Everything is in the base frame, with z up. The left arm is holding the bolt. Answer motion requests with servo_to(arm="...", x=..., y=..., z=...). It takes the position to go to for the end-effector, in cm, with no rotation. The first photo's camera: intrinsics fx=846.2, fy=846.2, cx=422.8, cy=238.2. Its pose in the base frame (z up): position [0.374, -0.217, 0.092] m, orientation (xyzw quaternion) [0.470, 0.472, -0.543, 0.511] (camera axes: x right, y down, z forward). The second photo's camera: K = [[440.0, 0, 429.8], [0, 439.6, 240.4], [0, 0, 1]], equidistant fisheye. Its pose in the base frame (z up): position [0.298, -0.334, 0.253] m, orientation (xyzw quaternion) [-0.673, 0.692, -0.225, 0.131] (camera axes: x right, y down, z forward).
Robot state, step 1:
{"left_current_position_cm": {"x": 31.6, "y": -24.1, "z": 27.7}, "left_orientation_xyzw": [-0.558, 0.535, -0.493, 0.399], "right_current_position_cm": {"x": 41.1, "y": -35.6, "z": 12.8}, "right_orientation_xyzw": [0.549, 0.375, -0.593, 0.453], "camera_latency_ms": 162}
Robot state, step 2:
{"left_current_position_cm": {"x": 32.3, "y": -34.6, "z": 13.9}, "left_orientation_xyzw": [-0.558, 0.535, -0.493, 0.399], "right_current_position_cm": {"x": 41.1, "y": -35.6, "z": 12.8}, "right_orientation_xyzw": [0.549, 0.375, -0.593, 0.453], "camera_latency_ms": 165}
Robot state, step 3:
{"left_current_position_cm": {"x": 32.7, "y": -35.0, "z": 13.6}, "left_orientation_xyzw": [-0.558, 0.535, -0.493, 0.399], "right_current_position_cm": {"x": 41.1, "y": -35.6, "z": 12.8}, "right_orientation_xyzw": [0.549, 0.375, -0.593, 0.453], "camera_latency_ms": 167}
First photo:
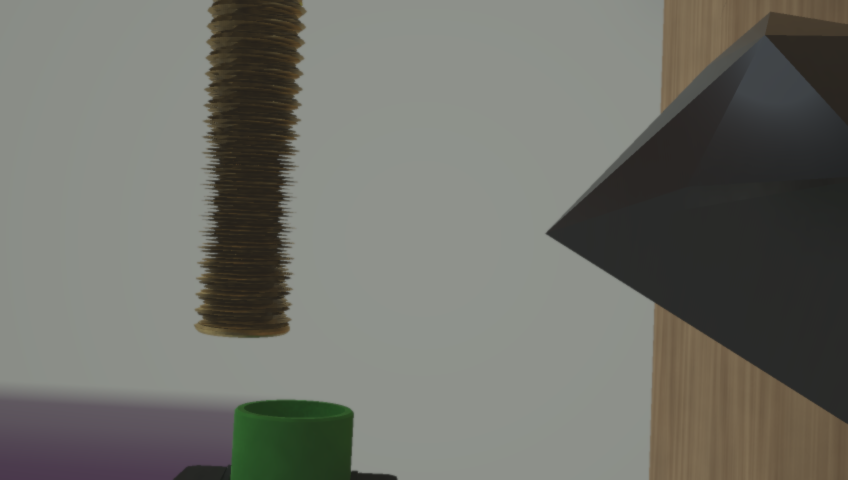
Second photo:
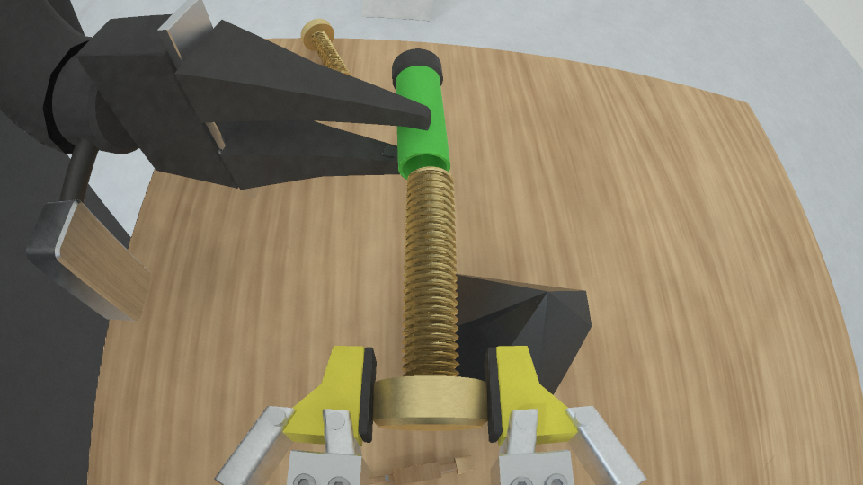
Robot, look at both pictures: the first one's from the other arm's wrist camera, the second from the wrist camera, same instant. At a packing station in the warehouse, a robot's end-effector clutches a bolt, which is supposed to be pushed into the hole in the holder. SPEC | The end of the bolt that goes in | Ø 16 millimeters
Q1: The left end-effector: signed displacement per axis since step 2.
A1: {"x": 0.4, "y": -0.4, "z": -0.3}
